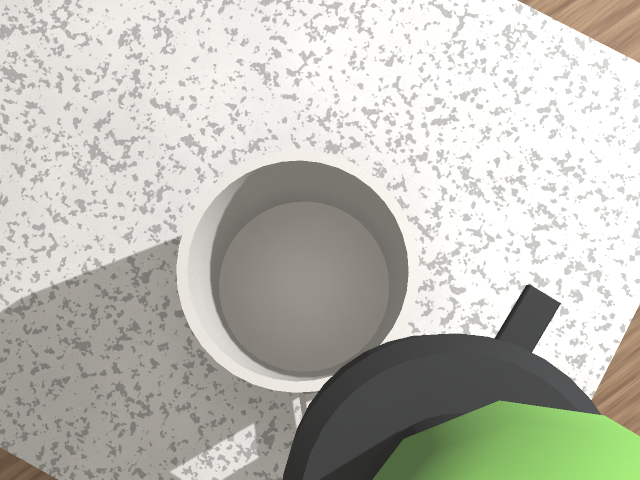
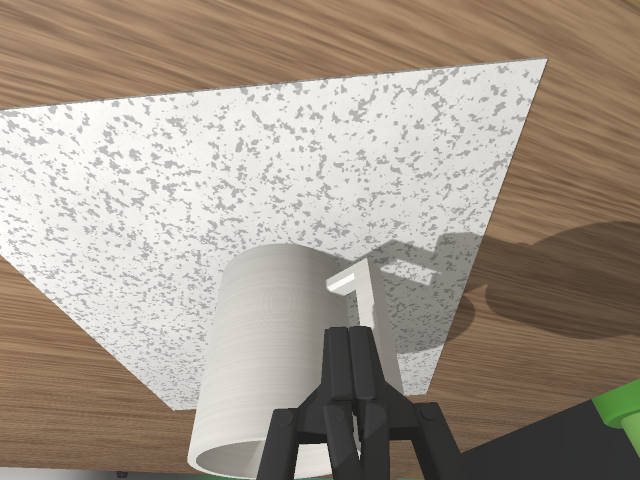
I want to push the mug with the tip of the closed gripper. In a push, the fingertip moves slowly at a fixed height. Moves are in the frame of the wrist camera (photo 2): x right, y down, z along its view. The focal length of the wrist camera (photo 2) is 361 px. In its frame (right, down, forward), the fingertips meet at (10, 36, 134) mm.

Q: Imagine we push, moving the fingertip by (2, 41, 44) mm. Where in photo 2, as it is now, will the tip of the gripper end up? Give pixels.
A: (345, 396)

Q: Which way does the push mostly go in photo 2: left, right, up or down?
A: down

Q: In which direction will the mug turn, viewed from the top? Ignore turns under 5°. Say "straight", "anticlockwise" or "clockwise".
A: clockwise
